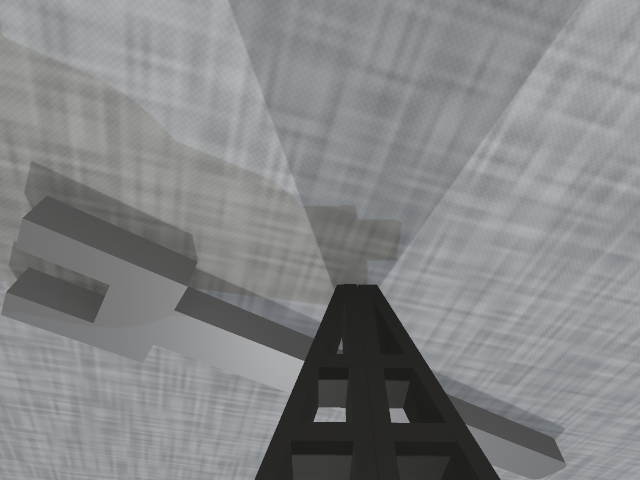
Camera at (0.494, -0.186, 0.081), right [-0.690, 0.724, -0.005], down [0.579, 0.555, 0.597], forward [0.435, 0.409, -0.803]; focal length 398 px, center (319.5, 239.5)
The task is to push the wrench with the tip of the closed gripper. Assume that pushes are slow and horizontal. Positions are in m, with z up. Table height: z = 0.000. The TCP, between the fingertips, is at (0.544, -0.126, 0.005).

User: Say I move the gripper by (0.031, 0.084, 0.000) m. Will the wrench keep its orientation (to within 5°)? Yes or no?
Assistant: No

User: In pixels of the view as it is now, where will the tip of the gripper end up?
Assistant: (445, 449)

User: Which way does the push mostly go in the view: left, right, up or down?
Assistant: down

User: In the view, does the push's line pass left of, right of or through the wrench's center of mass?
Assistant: Right of it
